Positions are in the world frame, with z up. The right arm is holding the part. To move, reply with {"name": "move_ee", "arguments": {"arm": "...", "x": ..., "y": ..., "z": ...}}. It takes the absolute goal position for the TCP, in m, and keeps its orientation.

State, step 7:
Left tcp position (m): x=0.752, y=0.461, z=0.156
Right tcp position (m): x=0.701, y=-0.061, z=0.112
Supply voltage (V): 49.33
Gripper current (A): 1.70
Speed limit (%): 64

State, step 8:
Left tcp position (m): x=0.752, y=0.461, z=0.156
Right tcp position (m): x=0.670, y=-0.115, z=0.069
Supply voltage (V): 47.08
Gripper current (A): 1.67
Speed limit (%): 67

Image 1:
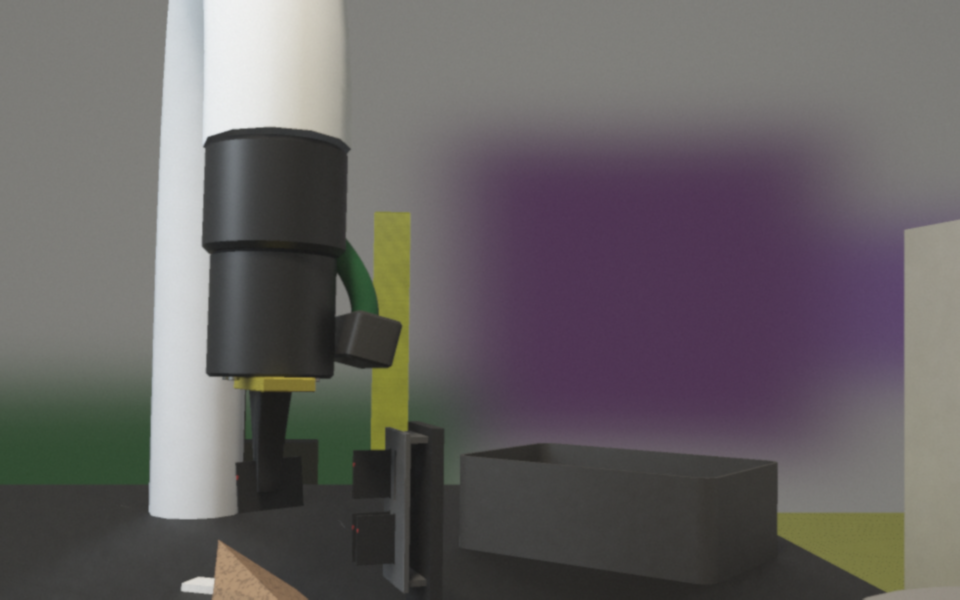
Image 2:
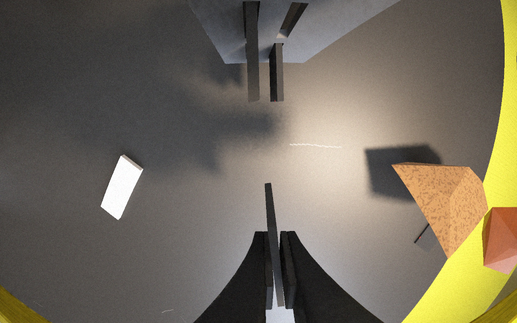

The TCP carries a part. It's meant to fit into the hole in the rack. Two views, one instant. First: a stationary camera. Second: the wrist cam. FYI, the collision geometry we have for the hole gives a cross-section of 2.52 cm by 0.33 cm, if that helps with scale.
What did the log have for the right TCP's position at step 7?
x=0.701, y=-0.061, z=0.112

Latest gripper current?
1.67 A
